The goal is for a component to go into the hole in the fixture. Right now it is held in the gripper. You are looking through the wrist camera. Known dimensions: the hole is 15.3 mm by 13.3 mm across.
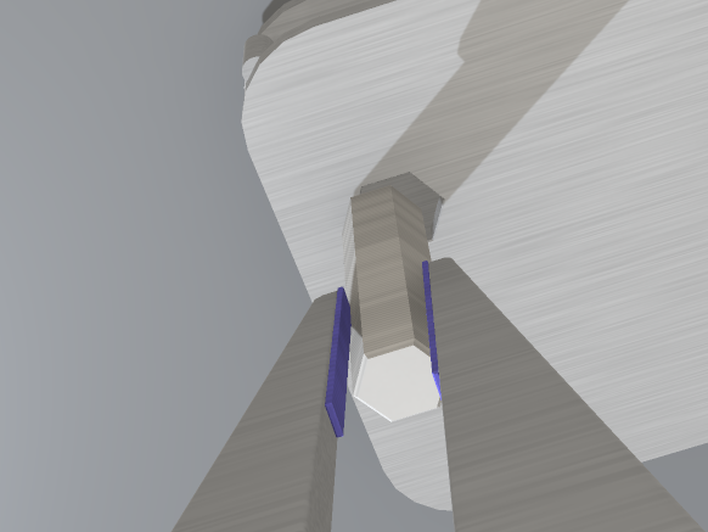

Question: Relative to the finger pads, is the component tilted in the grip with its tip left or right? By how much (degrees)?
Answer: 0°

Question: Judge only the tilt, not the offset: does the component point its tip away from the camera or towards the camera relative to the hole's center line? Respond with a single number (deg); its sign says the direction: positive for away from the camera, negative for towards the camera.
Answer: 2

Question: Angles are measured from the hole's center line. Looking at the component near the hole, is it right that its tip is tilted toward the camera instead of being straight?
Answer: No

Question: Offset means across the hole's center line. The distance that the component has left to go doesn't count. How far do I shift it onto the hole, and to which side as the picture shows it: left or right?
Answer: 2.8 mm to the right

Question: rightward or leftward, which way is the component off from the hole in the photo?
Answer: leftward

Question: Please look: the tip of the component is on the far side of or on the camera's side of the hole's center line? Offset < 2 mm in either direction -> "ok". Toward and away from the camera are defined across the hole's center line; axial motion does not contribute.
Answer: ok
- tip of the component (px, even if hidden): (381, 219)
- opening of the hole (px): (398, 214)
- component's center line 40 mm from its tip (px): (402, 380)
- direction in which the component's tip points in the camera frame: [-0.08, -0.39, 0.92]
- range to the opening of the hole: 18.0 cm
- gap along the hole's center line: 0.4 mm
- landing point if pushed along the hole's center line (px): (381, 217)
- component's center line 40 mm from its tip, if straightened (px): (405, 390)
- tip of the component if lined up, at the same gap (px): (398, 215)
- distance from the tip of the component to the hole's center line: 2.8 mm
